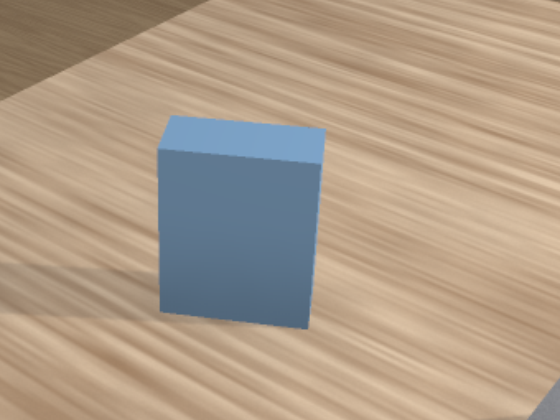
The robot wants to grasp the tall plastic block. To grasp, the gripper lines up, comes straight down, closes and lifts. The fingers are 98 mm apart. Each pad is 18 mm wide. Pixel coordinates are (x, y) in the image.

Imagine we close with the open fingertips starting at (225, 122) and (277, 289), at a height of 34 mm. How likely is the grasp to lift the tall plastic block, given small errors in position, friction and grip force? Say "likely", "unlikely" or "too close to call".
likely
